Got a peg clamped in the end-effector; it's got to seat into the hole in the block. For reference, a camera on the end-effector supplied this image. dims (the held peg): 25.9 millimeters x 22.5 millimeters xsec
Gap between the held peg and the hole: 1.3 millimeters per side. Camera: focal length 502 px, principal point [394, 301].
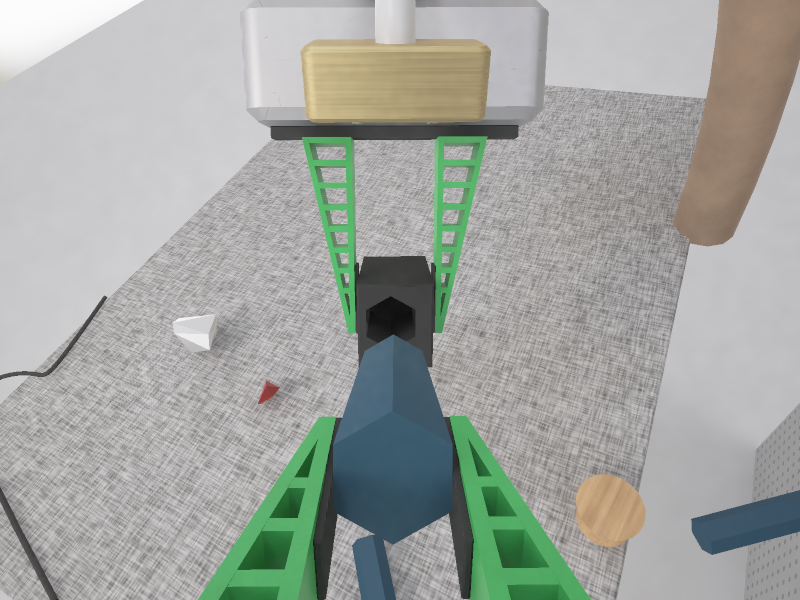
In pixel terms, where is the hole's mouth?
[390, 323]
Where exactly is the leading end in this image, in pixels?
[393, 367]
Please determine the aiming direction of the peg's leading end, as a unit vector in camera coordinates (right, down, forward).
[0.00, -0.07, 1.00]
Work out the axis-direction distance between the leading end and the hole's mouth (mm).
60.0
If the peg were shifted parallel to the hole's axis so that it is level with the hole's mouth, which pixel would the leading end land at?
[393, 318]
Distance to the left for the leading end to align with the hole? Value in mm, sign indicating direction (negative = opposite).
1.1
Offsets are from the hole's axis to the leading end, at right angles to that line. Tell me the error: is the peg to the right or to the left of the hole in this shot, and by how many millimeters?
To the right, 1.1 millimeters
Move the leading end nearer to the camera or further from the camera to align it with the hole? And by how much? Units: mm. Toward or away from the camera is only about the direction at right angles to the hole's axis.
2.7 mm further
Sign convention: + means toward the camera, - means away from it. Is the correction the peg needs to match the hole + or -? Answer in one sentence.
The correction is -.
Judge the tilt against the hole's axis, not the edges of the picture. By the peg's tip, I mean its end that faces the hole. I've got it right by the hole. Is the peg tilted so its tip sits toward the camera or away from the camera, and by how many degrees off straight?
Tip away from the camera, 12.5°
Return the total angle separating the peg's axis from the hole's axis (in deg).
12.5
